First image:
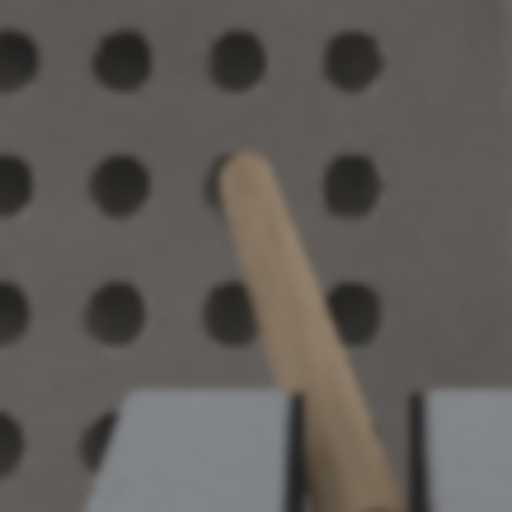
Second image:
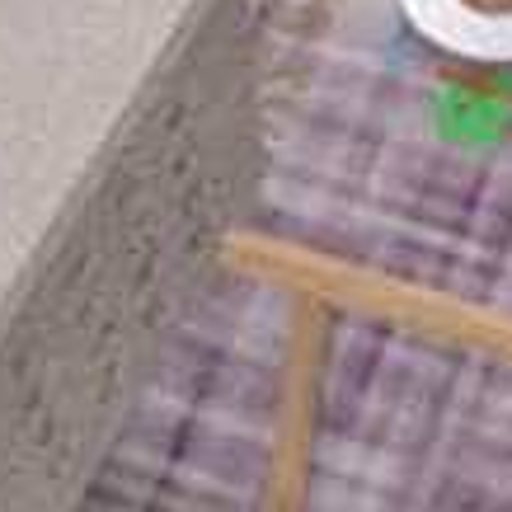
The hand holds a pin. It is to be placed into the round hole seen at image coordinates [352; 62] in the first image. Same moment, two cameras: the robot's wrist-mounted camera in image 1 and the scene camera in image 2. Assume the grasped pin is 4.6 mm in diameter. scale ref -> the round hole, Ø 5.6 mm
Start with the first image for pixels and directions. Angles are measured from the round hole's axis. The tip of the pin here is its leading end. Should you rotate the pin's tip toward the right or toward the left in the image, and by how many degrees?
Toward the right, 9°

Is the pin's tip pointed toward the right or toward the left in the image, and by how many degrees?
Toward the left, 9°

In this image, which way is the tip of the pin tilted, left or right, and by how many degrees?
Left, 9 degrees

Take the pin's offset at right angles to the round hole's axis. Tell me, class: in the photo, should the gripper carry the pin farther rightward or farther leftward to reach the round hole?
It should carry it farther rightward.

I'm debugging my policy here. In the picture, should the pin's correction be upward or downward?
Upward

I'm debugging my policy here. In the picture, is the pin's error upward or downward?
Downward
